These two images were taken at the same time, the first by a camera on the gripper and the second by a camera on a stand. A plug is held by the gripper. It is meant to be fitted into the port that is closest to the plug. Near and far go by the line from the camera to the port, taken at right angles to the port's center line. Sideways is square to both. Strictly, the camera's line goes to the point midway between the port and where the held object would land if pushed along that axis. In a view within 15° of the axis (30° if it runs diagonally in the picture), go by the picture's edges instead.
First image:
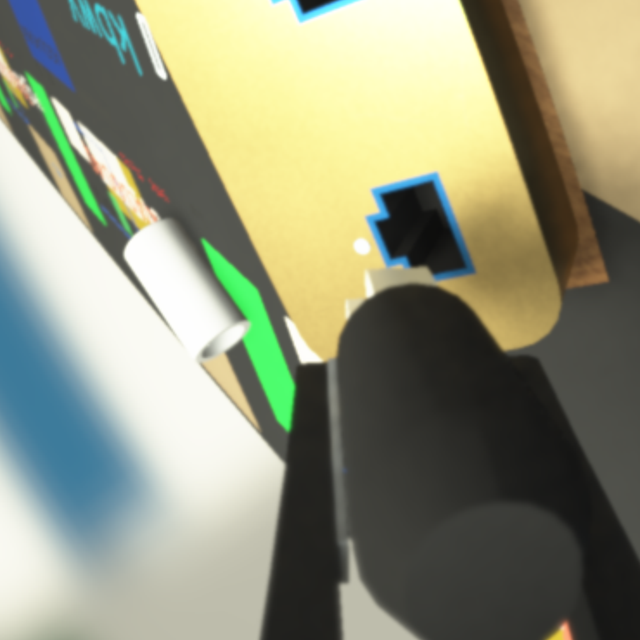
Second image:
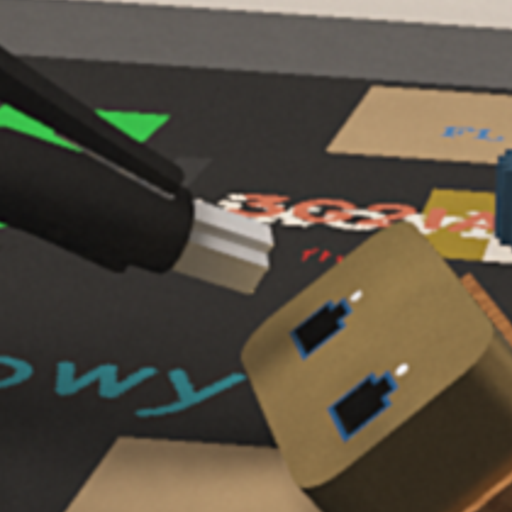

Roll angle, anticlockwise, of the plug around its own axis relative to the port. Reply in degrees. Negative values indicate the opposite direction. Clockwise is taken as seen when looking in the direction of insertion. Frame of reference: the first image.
-20
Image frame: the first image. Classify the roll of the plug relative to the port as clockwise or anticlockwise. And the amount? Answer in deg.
Clockwise, 20°
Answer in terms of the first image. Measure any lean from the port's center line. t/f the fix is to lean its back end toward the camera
false
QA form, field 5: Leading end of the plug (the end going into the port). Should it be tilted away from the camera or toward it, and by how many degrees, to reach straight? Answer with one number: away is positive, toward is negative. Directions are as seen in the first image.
-27°
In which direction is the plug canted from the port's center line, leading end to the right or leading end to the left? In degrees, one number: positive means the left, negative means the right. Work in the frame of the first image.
12
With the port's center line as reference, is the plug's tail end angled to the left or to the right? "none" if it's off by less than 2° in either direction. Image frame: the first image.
Right
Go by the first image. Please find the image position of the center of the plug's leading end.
(396, 319)
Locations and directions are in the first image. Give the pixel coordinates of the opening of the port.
(423, 230)
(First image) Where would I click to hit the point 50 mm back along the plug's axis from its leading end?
(483, 557)
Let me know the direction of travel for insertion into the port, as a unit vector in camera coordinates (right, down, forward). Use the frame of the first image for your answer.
[0.29, -0.61, 0.74]
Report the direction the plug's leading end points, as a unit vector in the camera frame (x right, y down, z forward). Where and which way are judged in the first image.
[-0.11, -0.37, 0.92]
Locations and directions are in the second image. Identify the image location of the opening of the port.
(317, 329)
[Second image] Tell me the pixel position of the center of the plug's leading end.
(256, 258)
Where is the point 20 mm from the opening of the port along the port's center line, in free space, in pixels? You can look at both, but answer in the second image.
(244, 244)
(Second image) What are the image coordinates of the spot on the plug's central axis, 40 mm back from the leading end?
(32, 184)
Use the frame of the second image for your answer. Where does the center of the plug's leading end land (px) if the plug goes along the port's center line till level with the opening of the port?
(313, 323)
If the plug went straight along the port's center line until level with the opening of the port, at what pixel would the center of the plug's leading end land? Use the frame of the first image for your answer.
(434, 253)
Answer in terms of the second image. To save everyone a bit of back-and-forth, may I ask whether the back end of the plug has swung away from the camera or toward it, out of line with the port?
Toward
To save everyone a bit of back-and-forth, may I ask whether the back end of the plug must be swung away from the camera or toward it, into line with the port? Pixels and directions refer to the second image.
Away
